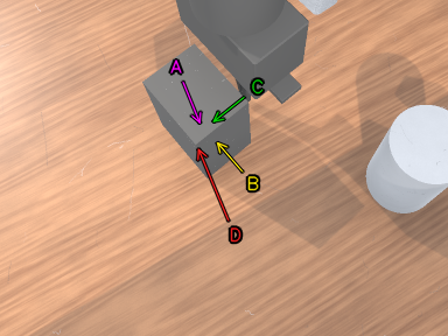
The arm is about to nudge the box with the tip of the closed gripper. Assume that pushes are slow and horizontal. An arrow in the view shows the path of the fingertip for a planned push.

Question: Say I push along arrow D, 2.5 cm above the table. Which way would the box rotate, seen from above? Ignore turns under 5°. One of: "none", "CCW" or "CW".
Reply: CW
